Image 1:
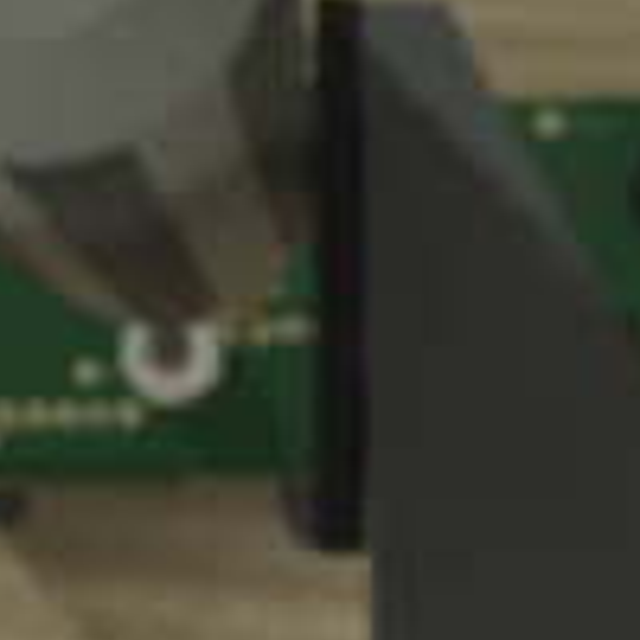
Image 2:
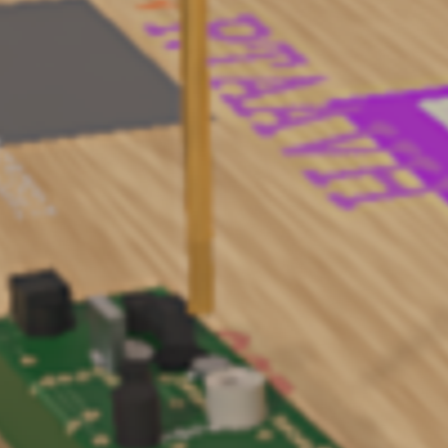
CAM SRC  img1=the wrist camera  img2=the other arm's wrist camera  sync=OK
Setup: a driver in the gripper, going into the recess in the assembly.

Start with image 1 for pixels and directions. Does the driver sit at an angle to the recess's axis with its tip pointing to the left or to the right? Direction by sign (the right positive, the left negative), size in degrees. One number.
1
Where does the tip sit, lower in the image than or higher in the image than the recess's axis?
higher
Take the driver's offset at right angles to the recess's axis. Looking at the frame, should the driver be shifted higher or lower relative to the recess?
Lower
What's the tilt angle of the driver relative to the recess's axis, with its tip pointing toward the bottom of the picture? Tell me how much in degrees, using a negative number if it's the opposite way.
-1
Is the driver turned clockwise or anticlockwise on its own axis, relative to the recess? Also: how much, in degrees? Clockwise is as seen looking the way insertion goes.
Hard to tell from this view: somewhere between 17° clockwise and 16° anticlockwise. I'd look again from closer, or from another side.
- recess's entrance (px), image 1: [169, 350]
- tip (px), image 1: [240, 315]
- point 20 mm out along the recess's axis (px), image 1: [157, 321]
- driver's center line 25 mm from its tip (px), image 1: [222, 282]
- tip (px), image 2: [202, 311]
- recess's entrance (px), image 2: [234, 379]
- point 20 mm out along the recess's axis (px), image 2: [225, 227]
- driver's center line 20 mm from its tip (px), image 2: [197, 158]
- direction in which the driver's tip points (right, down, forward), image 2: [-0.05, 0.88, 0.48]
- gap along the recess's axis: 7 mm
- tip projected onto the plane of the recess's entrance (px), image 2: [205, 366]
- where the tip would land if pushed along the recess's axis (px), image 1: [242, 326]
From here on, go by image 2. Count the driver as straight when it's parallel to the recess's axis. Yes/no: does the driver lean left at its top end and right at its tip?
no
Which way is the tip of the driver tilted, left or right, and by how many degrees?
Left, 2 degrees
